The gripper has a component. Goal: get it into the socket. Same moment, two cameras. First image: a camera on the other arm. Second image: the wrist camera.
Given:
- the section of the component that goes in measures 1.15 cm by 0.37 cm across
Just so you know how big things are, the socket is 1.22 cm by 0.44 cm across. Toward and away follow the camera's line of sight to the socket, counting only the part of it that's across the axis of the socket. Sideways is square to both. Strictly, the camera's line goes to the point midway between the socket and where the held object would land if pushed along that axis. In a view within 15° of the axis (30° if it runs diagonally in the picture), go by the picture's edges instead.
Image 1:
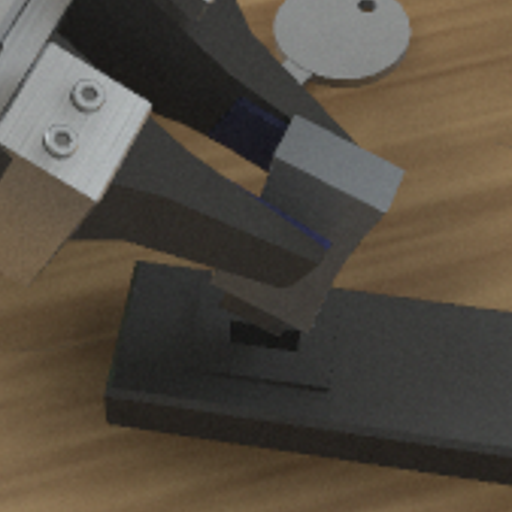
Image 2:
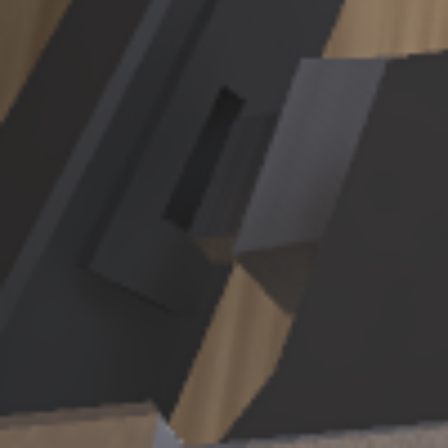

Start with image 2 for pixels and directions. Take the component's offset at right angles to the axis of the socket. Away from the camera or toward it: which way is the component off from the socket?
toward
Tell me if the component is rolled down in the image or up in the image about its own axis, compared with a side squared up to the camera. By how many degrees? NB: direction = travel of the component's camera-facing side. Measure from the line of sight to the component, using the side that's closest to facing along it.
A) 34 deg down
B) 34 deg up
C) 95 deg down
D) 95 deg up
B
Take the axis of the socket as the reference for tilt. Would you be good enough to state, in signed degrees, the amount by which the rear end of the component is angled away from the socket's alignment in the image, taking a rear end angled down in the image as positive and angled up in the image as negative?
-17°
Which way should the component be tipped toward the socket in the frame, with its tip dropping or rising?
rising
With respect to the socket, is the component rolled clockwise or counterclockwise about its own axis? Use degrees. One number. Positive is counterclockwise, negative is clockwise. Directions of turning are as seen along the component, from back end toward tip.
-13
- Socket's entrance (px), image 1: (263, 336)
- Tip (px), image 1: (252, 314)
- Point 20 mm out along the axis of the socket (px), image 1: (266, 271)
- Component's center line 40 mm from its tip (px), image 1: (335, 172)
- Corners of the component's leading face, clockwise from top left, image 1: (227, 291), (284, 321), (277, 336), (220, 306)
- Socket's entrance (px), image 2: (205, 156)
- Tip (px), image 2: (222, 188)
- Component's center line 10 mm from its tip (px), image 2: (310, 178)
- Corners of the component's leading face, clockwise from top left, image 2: (233, 121), (252, 143), (209, 259), (188, 237)
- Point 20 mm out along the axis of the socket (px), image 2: (370, 210)
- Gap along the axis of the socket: 4.5 mm
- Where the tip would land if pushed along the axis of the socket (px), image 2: (187, 176)
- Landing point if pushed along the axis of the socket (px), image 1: (252, 327)
